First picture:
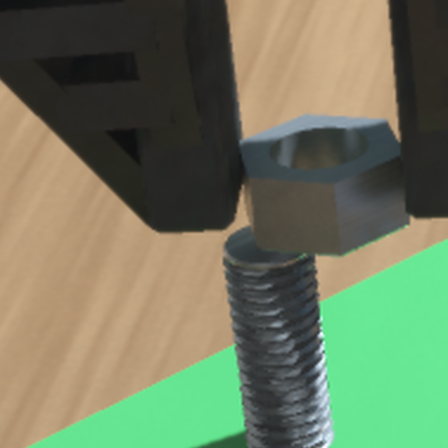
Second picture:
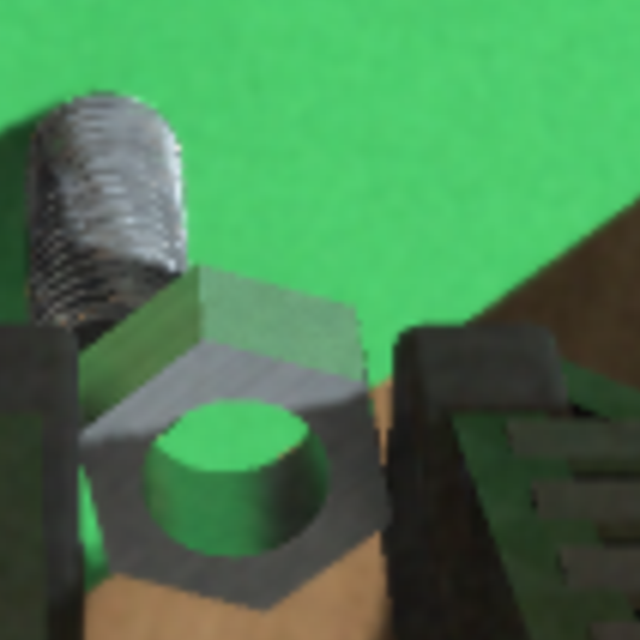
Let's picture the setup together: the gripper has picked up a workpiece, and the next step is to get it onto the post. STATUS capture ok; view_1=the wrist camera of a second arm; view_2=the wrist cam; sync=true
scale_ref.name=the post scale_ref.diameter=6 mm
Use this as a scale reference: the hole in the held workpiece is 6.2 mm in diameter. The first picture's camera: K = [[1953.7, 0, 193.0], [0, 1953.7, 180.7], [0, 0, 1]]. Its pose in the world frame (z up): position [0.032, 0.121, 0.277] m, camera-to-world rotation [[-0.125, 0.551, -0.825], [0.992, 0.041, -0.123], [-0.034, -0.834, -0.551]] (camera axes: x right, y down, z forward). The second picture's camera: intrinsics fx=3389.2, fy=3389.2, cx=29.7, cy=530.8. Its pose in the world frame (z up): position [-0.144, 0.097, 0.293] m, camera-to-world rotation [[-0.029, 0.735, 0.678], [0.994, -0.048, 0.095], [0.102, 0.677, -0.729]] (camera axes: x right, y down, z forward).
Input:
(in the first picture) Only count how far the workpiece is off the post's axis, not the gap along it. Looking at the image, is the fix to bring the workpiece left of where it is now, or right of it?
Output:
The fix is to bring it left.
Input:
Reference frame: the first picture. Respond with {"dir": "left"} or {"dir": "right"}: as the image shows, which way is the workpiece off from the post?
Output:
{"dir": "right"}
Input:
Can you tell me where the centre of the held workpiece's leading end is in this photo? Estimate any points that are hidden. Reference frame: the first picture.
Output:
[326, 221]
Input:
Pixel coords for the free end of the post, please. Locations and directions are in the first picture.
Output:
[267, 241]
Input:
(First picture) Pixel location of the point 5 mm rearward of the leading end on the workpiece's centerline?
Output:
[319, 149]
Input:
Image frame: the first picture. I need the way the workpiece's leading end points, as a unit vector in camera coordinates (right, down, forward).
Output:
[0.12, 0.90, 0.42]
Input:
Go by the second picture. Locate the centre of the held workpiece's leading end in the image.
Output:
[228, 396]
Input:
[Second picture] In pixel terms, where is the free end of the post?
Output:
[113, 383]
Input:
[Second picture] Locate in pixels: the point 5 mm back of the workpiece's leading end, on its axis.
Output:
[235, 478]
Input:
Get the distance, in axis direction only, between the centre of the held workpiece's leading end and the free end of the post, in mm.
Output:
1.1 mm
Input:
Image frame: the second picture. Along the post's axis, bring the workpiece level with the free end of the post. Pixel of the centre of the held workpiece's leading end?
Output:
[226, 377]
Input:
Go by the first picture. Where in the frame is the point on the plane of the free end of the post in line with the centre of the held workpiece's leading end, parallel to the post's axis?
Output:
[328, 236]
